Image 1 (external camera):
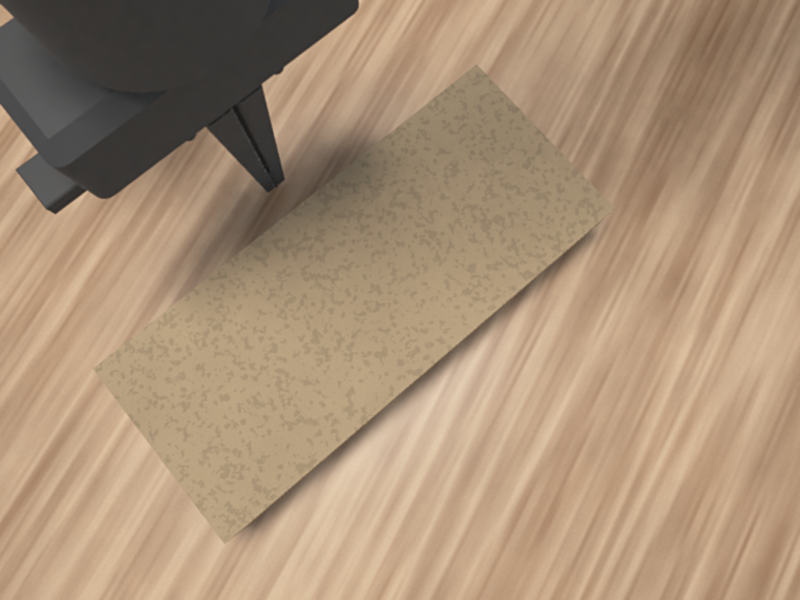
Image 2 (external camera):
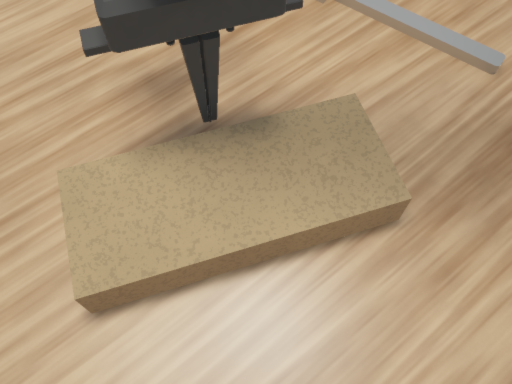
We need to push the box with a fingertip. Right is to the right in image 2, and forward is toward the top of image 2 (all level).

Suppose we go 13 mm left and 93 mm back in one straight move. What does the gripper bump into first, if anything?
The box
